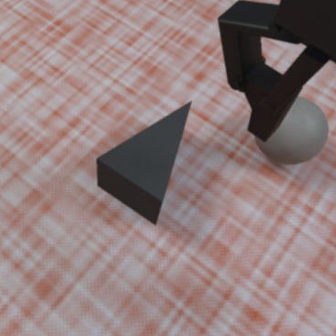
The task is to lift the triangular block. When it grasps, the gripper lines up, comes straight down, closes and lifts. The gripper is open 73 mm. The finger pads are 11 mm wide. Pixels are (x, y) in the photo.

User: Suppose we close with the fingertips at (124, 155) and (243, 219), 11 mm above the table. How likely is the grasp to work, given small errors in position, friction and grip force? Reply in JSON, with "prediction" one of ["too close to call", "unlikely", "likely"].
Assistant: {"prediction": "too close to call"}
